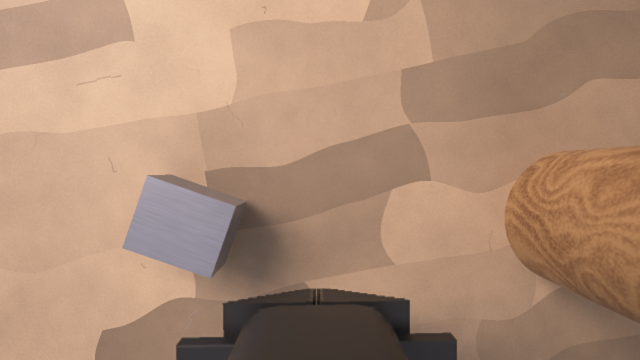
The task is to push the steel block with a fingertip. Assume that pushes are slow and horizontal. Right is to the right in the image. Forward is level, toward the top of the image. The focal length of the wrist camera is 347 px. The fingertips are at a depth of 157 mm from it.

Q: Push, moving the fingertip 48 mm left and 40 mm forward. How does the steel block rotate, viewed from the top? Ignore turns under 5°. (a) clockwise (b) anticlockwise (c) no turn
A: b

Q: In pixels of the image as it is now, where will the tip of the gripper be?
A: (209, 211)
